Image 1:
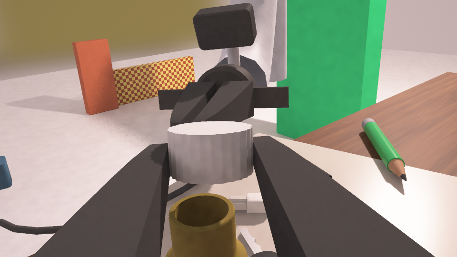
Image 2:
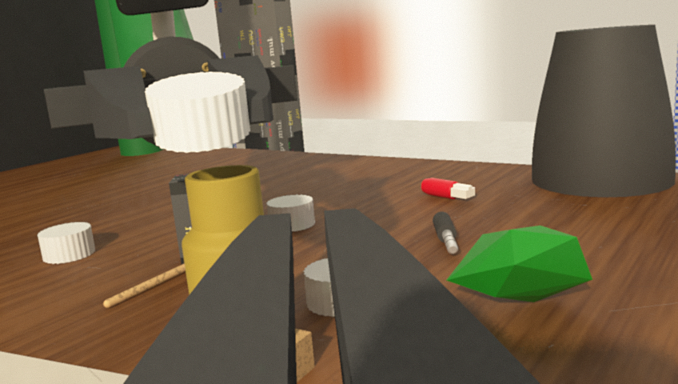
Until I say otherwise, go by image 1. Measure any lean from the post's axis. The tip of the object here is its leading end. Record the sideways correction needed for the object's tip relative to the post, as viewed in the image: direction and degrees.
Right, 2°
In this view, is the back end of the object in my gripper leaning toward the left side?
No
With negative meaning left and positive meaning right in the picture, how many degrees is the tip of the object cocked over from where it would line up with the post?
-2°
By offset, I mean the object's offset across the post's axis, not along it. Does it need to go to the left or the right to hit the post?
left
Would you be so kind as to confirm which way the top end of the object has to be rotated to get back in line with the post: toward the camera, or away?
Toward
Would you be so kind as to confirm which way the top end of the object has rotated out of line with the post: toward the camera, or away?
Away
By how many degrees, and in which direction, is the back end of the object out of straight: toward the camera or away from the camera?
12°, away from the camera
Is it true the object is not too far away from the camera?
No
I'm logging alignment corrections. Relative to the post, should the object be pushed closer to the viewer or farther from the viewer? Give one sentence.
It should be pushed closer to the viewer.
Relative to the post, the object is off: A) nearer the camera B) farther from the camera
B
